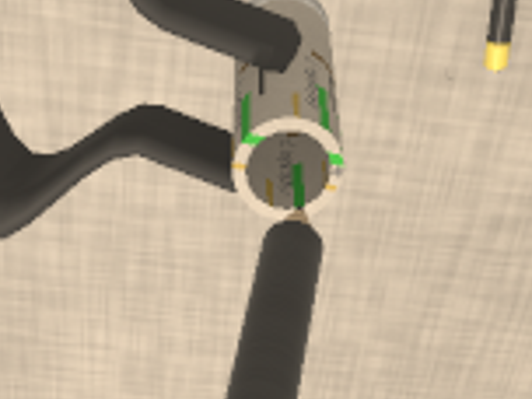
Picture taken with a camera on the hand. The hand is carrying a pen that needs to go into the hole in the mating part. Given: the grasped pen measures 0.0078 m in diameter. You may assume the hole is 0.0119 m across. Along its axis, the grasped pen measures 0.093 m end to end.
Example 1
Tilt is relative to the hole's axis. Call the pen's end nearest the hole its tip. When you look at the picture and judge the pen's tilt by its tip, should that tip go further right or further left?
The tip should go further left.

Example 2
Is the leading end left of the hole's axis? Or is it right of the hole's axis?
Right

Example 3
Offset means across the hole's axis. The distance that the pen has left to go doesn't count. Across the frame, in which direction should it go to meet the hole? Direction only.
left

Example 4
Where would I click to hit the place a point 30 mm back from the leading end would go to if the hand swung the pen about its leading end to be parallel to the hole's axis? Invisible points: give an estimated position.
(308,347)

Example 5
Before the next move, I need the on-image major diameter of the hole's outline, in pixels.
85 px

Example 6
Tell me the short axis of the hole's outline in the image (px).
78 px

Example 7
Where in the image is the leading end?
(300,208)

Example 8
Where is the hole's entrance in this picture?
(288,170)

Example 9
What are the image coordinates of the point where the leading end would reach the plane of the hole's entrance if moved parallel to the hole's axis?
(297,159)

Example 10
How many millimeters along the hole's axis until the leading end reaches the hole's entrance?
13 mm

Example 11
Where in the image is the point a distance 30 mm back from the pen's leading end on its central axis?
(272,346)

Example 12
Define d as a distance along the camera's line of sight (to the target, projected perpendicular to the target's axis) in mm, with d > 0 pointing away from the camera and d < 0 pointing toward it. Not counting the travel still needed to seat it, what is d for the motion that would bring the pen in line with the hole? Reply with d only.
2

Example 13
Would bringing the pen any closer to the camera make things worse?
Yes
